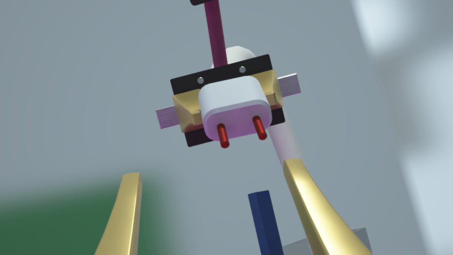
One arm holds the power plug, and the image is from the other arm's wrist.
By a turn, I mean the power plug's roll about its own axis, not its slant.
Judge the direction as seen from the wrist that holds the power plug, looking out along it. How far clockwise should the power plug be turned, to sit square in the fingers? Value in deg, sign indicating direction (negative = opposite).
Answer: 3
